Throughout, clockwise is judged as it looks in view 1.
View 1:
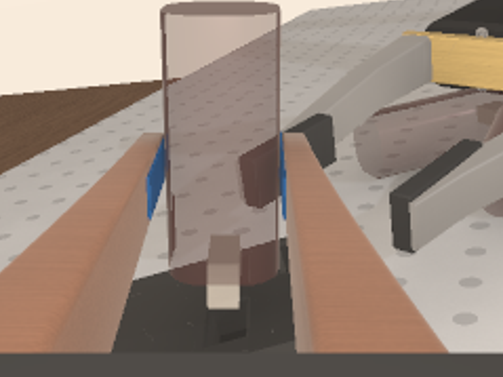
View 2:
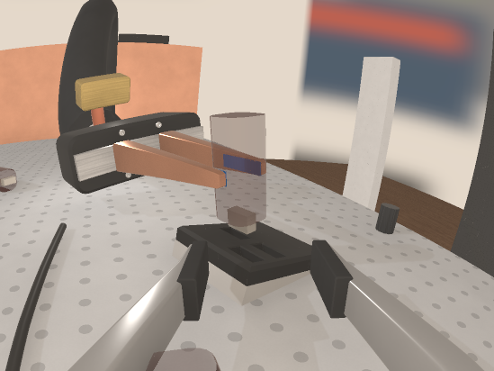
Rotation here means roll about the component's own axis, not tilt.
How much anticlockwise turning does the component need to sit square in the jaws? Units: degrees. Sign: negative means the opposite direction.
0.0
